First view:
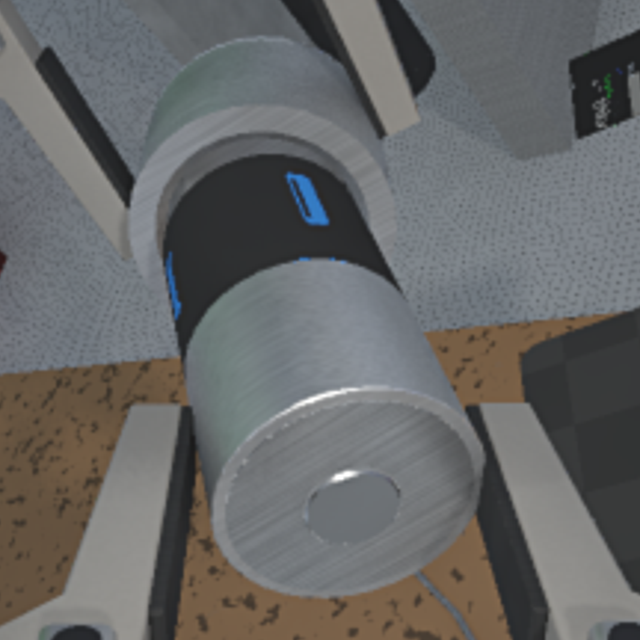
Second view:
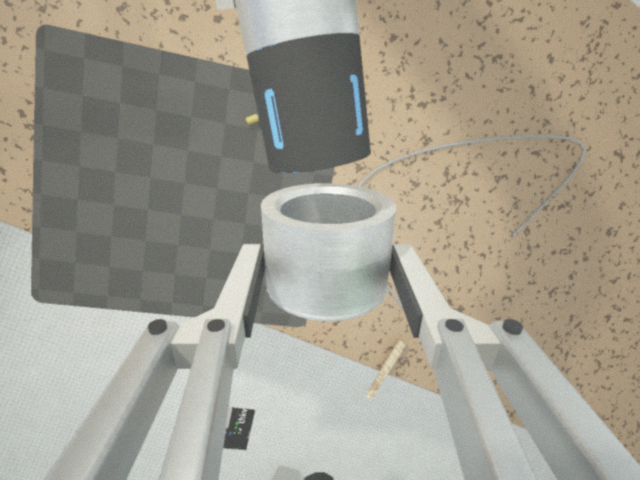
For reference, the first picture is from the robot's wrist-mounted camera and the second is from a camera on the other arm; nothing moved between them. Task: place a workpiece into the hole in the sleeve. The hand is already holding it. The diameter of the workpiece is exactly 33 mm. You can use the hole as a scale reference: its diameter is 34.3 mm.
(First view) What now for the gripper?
Swing the workpiece's rear end 10 degrees left, pivoting on its leading end. Shift the workpiece 6 mm to the far side. Then guide it straight in.
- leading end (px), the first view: (263, 248)
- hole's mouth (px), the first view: (262, 233)
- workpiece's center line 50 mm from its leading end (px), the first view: (330, 443)
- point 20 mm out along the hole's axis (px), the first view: (261, 293)
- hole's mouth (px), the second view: (328, 202)
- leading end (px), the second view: (319, 161)
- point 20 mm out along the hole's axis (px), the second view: (329, 145)
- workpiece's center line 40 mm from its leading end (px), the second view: (298, 19)
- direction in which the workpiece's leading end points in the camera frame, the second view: [0.16, 0.92, 0.37]
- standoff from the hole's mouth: 16 mm
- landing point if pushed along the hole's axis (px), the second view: (319, 208)
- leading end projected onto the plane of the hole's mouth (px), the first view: (264, 202)
